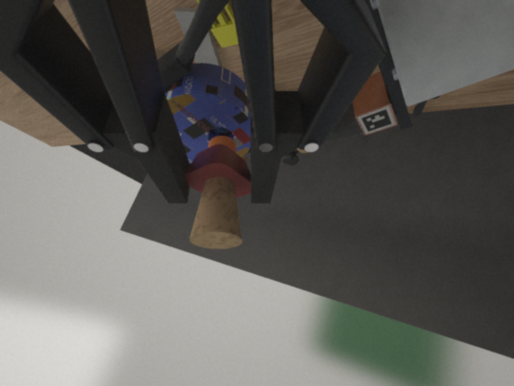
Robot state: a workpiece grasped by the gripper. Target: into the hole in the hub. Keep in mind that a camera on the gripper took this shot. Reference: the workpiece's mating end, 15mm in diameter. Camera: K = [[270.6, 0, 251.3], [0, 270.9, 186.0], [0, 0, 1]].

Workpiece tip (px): (222, 144)
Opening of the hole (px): (220, 136)
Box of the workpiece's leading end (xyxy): [209, 135, 235, 152]
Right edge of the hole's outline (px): (233, 138)
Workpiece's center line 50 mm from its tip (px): (216, 232)
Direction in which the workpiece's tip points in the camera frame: [0.00, -0.86, 0.50]
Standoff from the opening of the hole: 0.0090 m
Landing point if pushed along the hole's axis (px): (223, 132)
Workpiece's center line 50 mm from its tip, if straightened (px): (216, 230)
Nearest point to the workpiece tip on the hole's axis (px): (219, 149)
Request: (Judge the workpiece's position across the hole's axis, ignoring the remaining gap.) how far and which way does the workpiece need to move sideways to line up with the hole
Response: 1.6 mm left
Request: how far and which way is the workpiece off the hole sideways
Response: 1.6 mm right
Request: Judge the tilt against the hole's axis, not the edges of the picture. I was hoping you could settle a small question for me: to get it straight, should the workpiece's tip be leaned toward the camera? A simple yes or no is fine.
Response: No
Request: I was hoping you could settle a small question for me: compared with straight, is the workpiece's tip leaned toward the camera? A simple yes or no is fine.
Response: Yes
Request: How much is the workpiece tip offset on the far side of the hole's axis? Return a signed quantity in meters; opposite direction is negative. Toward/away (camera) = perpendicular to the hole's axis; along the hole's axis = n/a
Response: -0.0038
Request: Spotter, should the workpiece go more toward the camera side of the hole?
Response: No
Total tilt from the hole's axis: 3 deg
